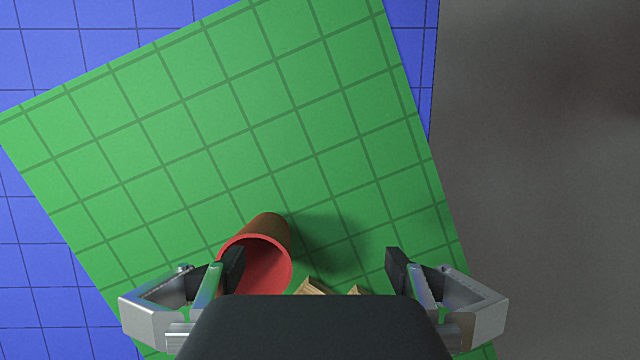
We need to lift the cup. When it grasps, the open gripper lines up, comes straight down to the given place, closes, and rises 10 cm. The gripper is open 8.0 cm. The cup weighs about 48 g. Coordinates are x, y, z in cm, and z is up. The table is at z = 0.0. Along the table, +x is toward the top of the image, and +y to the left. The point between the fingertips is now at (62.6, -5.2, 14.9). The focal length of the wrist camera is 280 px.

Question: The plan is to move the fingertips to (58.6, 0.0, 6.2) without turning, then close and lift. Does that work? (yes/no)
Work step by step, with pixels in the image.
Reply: Open fingertips: (214, 249) and (302, 250)
Their height above the table: 6.2 cm
Way in: clear.
The fingers overlap it by 1.8 cm from their tips.
Width at the pads: 6.4 cm
Once gripped, the pads press on it head-on.
Weight: about 48 g
Center of mass: (263, 246), 0.9 cm horizontally from the middle of where it's gripped
The pads can hold that.
Answer: yes
